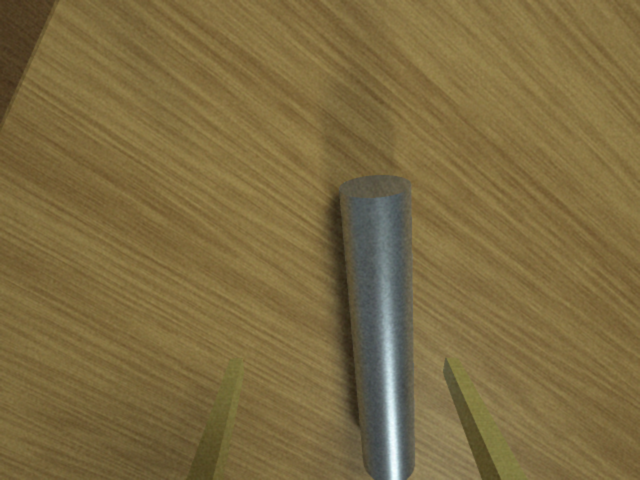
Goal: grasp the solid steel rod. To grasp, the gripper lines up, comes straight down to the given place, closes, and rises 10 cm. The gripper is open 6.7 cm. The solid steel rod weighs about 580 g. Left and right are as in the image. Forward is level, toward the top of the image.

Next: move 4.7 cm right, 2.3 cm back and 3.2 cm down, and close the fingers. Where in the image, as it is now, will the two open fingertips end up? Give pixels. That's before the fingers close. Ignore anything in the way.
(370, 354) and (526, 353)

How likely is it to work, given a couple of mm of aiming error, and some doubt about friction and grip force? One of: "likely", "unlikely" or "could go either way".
unlikely

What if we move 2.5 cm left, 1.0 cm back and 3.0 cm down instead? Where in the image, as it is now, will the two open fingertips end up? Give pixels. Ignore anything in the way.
(194, 334) and (358, 333)

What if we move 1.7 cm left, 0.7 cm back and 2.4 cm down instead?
(211, 338) and (382, 338)
